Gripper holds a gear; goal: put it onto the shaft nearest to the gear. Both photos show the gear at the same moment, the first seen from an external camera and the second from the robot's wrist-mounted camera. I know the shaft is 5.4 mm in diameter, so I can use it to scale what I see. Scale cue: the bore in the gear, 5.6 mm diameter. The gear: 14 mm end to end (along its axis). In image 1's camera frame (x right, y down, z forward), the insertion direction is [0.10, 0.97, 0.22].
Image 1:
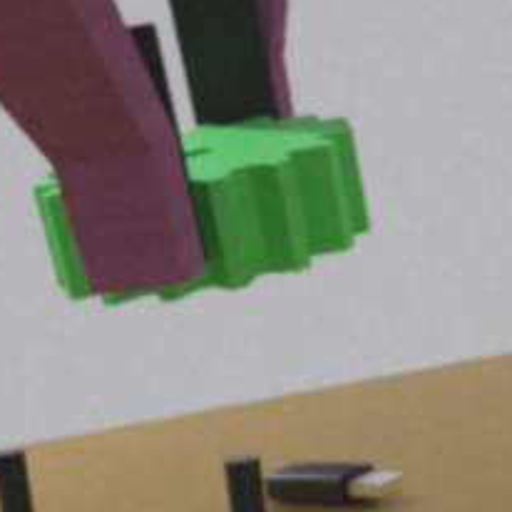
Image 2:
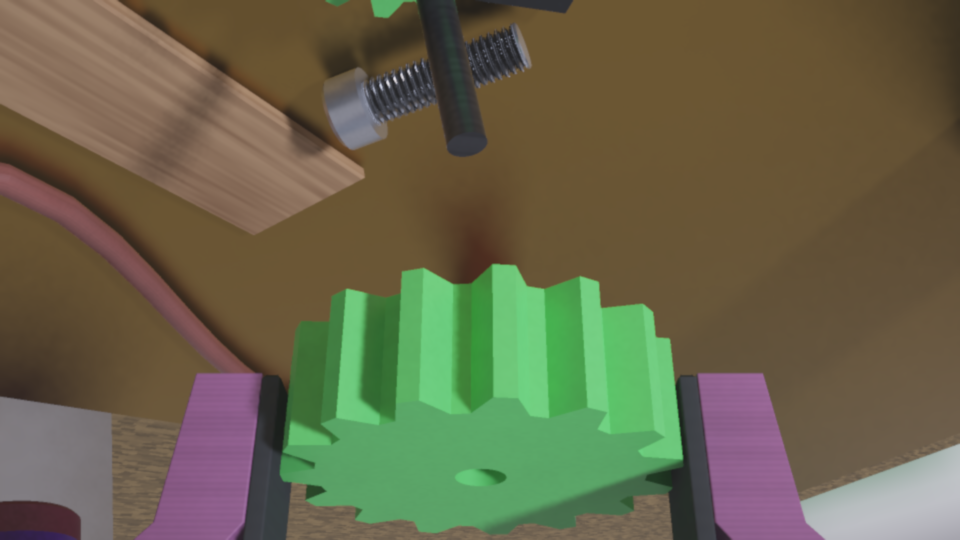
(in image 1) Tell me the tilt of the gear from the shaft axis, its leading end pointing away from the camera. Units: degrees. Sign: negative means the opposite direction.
9

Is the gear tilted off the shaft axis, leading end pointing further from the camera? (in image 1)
yes

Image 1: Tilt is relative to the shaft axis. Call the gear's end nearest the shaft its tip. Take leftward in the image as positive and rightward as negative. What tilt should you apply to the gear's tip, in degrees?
5°

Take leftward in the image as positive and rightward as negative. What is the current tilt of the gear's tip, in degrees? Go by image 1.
-5°

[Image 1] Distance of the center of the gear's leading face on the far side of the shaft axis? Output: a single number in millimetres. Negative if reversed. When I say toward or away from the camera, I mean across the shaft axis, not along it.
-4.0

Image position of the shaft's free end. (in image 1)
(241, 458)

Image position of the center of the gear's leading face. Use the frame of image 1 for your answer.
(215, 254)

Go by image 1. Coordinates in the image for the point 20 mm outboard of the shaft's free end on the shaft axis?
(224, 321)

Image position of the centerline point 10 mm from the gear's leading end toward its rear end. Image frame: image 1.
(199, 183)

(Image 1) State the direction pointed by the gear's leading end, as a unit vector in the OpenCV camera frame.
[0.17, 0.91, 0.39]

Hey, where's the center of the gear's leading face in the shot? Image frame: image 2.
(480, 360)

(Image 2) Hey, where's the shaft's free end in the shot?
(467, 144)

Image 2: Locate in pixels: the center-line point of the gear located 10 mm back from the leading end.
(480, 442)

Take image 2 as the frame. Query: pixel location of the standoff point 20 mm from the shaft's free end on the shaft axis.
(496, 278)

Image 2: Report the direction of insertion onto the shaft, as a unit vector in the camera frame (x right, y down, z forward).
[-0.18, -0.86, 0.47]

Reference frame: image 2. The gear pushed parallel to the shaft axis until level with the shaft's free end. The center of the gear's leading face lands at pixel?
(438, 154)

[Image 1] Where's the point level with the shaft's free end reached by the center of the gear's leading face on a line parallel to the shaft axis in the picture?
(242, 464)

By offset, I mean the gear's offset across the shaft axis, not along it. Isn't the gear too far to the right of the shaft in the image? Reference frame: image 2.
No

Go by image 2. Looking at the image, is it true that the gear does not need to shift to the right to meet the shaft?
No
